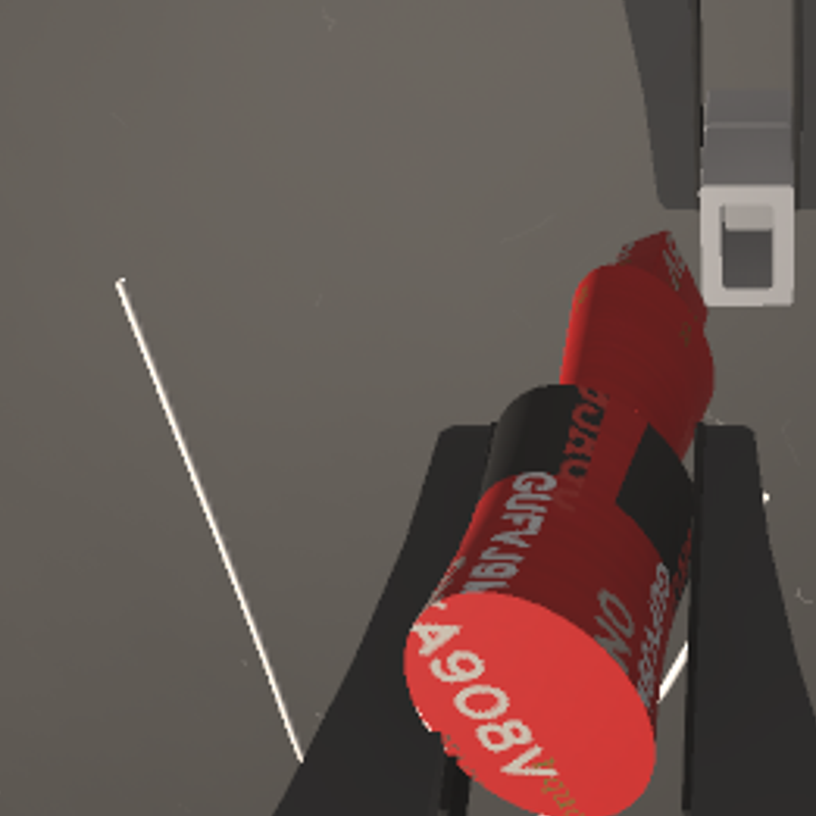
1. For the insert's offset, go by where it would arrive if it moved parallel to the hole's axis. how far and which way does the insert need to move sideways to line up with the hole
7.8 mm right
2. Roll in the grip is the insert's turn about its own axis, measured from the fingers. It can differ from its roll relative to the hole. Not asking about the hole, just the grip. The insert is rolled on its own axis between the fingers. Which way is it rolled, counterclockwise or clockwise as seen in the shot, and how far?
Counterclockwise, 22°
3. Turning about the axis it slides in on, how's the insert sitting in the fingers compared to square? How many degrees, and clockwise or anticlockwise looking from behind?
22 degrees anticlockwise
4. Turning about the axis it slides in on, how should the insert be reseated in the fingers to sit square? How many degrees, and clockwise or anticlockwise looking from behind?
22 degrees clockwise
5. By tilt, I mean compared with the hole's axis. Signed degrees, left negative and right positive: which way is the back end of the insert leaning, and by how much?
-6°
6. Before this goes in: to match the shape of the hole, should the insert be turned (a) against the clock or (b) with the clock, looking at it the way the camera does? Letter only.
b
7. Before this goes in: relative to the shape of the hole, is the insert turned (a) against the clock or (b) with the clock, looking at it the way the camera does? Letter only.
a
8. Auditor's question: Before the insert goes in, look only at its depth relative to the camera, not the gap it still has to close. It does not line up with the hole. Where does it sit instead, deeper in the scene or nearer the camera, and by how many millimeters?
Nearer the camera, 4.4 mm
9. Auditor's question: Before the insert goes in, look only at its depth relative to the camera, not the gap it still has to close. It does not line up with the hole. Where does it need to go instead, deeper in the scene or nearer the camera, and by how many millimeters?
Deeper in the scene, 4.4 mm
